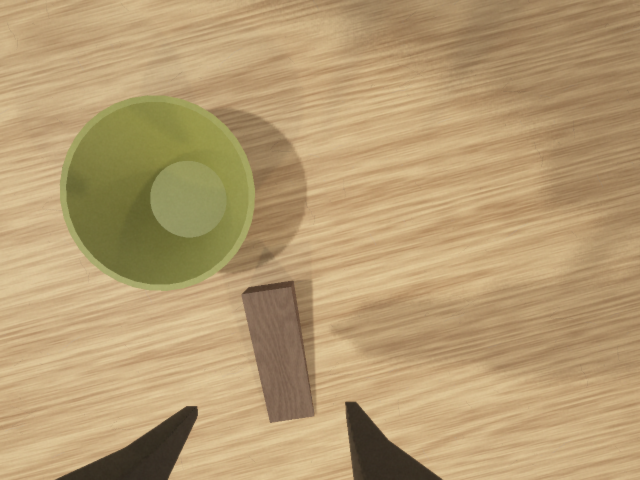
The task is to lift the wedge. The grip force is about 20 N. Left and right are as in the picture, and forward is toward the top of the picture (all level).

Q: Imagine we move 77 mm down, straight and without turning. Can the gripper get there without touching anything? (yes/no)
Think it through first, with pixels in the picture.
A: Path of the gripper's tip: (271, 408) to (288, 339)
Height above the table: 104 mm to 27 mm
Nothing is in the way.
Answer: yes
